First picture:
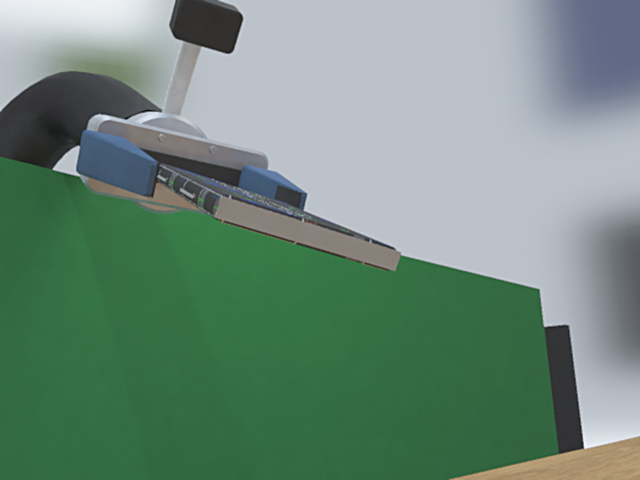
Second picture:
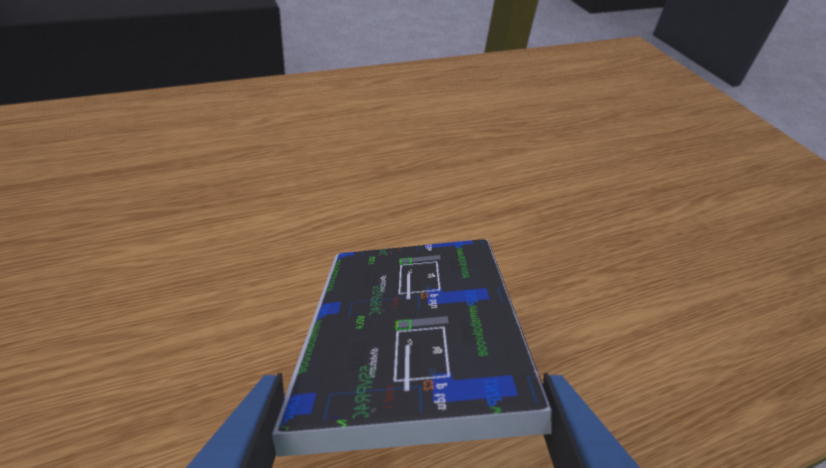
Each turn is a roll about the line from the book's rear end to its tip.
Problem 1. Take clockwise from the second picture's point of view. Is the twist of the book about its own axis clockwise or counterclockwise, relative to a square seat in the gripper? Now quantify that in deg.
6 deg counterclockwise
